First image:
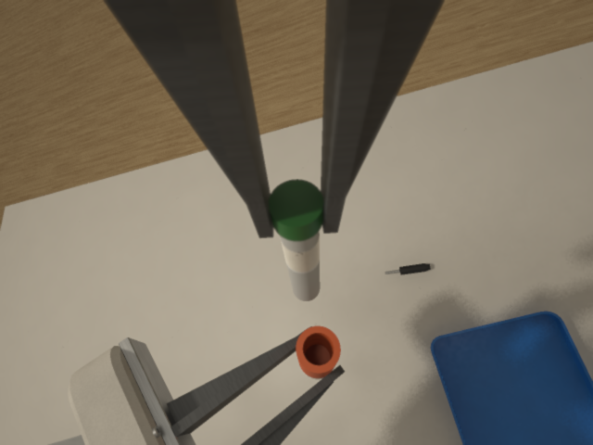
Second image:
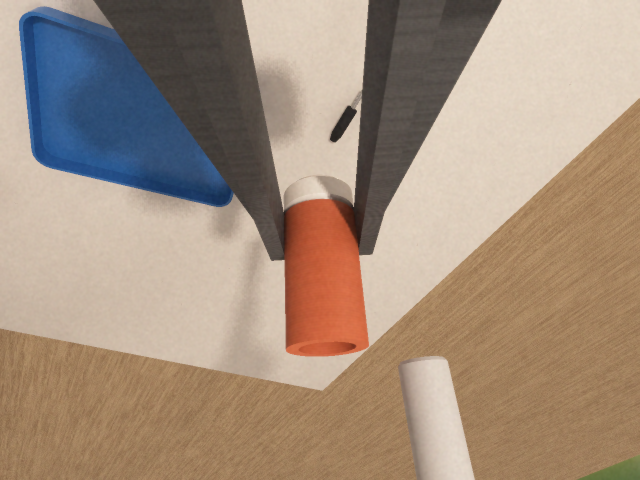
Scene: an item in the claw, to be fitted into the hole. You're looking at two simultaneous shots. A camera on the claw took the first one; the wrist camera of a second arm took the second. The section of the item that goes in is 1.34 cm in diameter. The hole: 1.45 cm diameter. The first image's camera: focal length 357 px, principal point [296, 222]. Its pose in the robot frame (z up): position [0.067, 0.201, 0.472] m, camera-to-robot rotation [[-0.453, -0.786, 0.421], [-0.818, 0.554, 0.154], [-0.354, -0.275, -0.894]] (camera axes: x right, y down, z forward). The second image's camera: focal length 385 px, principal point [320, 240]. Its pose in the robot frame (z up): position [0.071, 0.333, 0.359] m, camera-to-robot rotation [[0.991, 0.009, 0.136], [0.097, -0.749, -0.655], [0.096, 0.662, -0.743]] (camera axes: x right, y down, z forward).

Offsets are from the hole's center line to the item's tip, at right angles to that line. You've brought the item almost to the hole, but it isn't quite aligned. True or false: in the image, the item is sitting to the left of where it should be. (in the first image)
True
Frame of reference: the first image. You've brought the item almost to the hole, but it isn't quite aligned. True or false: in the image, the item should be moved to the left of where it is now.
False
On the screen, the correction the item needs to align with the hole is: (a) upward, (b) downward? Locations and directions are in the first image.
(b) downward
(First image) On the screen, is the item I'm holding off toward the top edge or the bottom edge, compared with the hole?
top
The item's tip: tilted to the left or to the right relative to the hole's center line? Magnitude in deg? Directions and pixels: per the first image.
Right, 1.4 degrees
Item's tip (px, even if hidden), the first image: [306, 288]
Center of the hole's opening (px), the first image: [318, 348]
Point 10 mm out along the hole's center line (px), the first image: [318, 345]
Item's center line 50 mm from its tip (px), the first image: [301, 247]
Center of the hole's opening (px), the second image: [327, 348]
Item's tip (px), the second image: [421, 360]
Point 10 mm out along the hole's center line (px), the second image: [330, 391]
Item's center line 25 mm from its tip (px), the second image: [442, 466]
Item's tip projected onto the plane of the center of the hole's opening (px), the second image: [420, 351]
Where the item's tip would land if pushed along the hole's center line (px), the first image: [306, 290]
